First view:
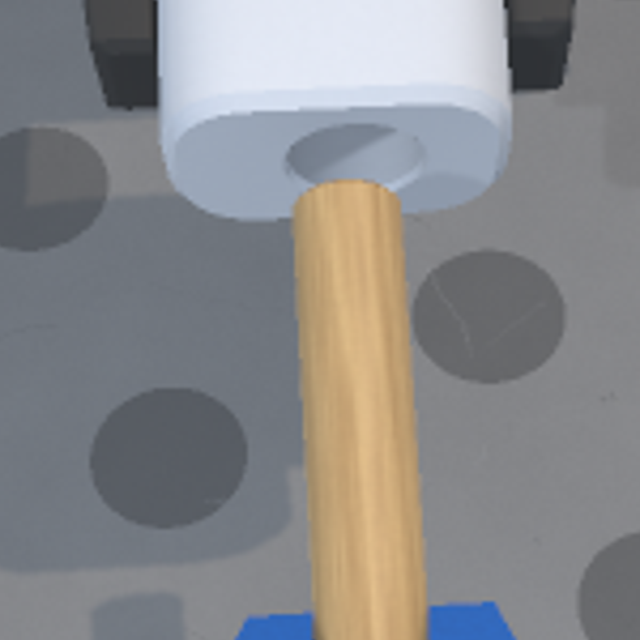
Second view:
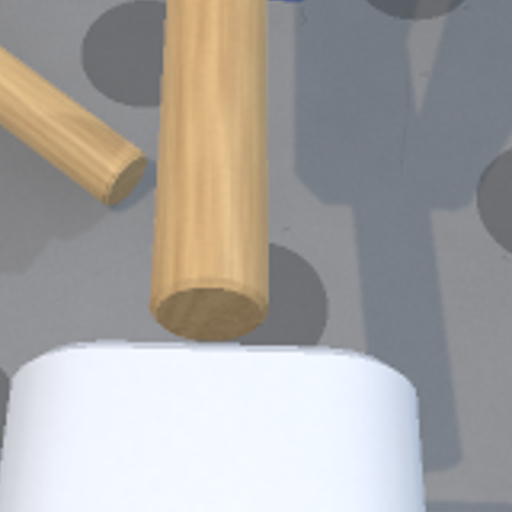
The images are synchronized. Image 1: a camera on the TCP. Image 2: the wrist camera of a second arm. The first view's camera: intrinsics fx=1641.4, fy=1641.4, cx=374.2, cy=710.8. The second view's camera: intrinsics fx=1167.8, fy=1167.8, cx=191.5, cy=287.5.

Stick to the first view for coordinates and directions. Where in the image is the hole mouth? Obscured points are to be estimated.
(355, 162)

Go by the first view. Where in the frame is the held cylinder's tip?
(346, 203)

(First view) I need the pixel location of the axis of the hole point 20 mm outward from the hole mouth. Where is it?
(365, 355)

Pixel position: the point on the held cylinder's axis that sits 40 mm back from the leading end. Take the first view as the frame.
(370, 612)

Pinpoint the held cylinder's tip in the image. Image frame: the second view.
(209, 315)

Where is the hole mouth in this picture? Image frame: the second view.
(193, 400)

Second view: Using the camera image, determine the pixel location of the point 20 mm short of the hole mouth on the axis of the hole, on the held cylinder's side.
(201, 213)

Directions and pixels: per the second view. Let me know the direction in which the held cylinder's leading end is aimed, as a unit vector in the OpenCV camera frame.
[-0.03, 0.85, -0.53]

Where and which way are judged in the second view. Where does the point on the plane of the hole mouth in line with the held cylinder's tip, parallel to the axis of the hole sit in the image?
(206, 379)

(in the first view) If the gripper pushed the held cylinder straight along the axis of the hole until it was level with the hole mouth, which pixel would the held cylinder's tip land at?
(343, 142)

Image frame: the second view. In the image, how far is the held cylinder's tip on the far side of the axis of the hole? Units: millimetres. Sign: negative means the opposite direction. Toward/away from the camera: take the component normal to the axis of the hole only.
-3.9

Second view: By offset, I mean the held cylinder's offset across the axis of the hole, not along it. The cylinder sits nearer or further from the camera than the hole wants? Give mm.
Nearer, 3.9 mm.

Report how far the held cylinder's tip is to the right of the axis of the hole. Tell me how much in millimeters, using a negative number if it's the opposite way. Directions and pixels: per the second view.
1.0

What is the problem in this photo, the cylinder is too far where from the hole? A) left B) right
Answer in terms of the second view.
B
